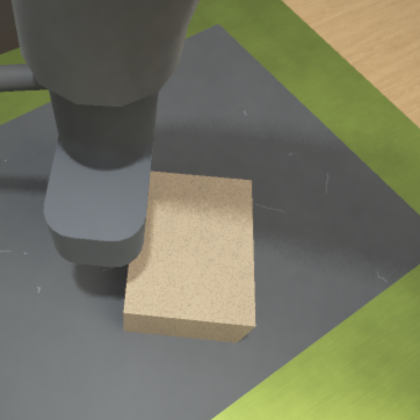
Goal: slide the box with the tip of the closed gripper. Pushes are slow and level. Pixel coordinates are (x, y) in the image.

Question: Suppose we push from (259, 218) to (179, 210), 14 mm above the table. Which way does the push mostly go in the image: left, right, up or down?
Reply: left

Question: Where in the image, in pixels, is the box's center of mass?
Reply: (187, 255)

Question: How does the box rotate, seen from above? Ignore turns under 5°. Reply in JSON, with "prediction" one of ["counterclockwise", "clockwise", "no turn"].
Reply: {"prediction": "counterclockwise"}
